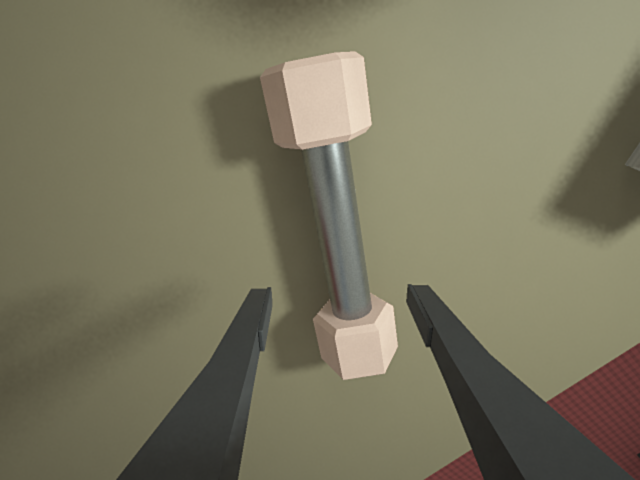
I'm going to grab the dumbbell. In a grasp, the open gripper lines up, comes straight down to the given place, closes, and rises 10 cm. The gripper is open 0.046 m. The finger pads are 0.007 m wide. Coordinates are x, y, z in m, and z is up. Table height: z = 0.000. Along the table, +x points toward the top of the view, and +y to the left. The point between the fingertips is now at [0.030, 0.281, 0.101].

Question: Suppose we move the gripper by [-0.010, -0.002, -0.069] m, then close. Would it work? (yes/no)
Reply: no
